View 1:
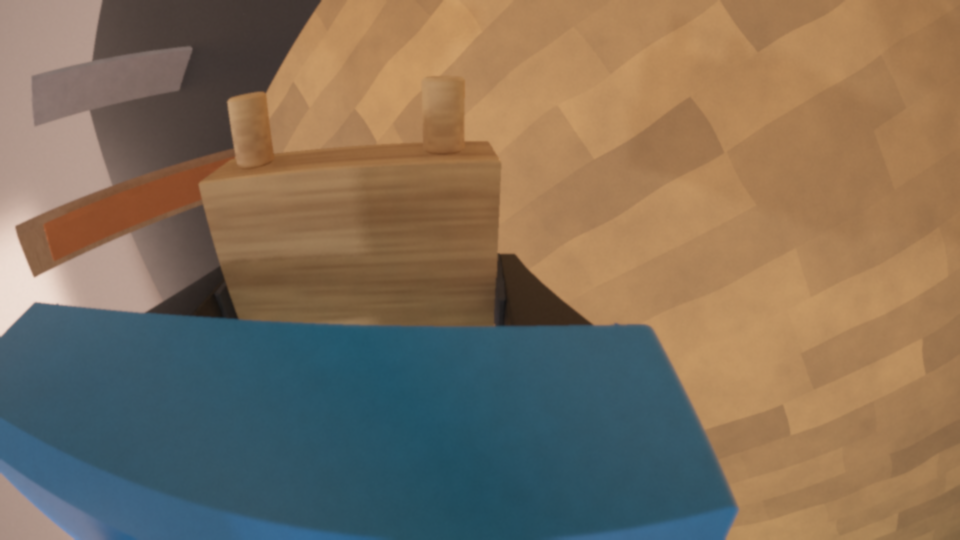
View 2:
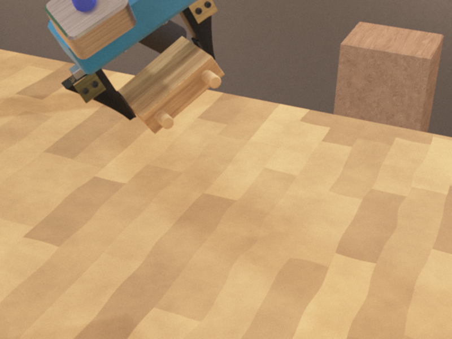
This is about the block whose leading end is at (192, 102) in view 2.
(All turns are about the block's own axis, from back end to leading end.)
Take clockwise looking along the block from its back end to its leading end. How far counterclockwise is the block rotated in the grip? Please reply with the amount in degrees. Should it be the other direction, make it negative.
-5

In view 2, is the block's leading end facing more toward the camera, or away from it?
toward
